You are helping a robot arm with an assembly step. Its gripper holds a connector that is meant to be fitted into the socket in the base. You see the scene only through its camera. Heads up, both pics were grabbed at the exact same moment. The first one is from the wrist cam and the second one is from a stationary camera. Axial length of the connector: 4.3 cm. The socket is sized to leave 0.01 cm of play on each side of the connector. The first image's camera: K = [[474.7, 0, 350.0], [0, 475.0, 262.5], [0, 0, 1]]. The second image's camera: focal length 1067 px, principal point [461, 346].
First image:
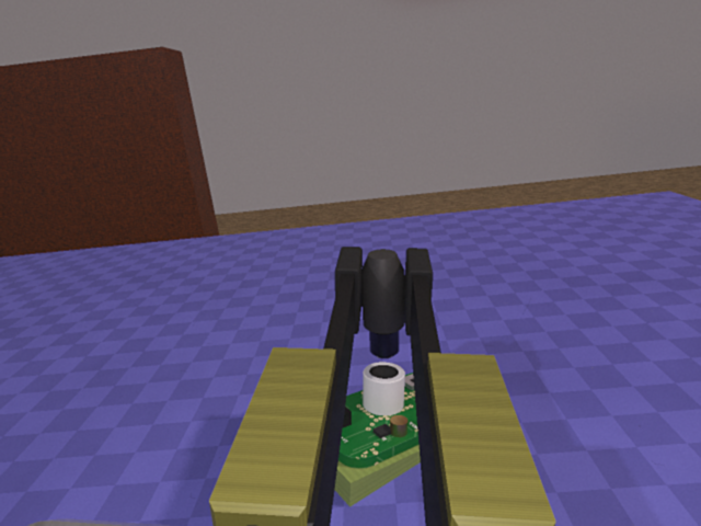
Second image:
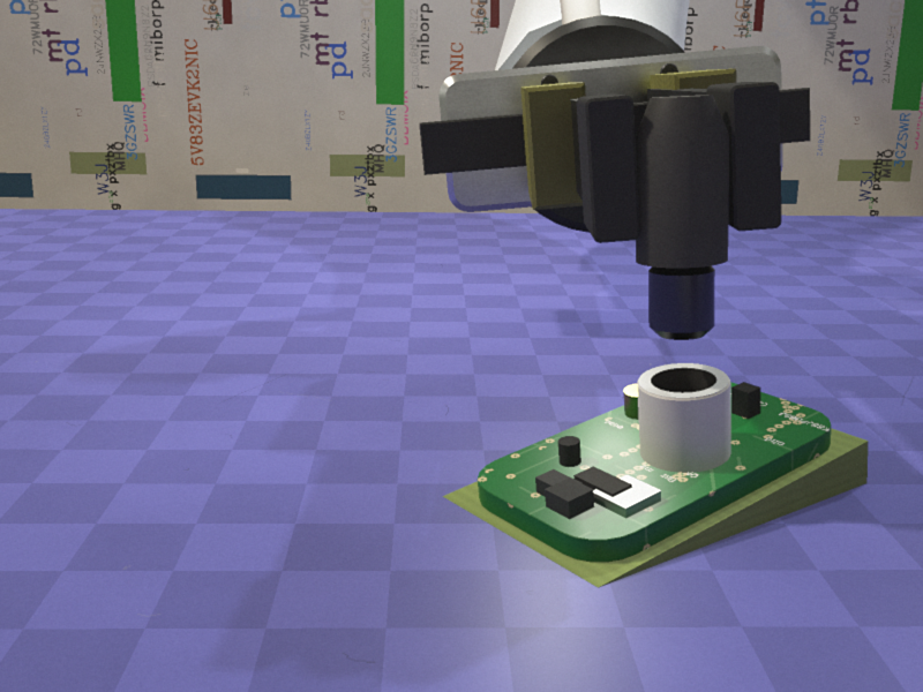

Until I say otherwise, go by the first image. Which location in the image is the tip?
[384, 353]
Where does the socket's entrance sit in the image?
[384, 371]
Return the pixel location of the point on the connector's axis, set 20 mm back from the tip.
[383, 309]
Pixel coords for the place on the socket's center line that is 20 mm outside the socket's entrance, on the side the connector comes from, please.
[385, 326]
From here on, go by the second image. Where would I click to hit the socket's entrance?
[683, 380]
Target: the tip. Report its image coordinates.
[681, 334]
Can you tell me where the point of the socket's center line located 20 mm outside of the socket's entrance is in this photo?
[681, 278]
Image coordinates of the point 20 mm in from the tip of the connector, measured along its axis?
[681, 227]
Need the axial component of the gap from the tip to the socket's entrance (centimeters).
0.88
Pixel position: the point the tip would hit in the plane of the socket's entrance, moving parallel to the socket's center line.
[682, 378]
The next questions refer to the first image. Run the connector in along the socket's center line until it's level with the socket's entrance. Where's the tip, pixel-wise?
[384, 372]
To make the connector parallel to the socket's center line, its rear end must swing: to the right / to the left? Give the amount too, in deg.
2° right
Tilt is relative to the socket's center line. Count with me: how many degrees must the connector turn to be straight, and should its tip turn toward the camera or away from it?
7 degrees, toward the camera.
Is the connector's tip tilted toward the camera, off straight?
No.
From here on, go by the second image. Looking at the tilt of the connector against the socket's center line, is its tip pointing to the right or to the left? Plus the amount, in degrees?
1° left
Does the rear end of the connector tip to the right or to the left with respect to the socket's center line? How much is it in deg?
1° right
